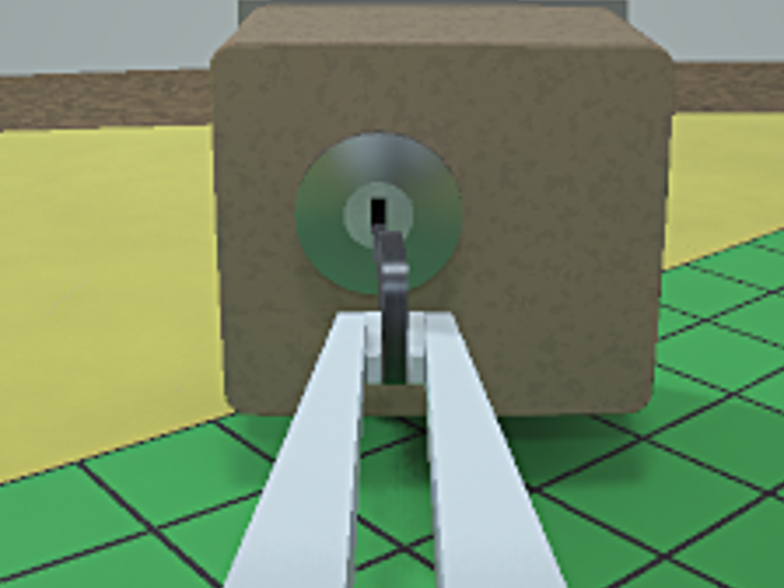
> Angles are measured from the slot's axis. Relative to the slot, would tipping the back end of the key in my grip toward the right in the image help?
No
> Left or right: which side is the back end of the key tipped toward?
Right
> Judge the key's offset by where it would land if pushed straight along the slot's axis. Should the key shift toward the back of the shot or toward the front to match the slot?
Toward the front
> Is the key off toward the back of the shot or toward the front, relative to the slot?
Toward the back
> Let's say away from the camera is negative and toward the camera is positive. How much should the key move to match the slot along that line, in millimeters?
+4 mm
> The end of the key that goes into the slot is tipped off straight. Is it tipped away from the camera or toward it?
away
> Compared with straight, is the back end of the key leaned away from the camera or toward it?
Toward the camera
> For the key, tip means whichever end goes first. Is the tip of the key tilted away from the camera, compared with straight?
Yes
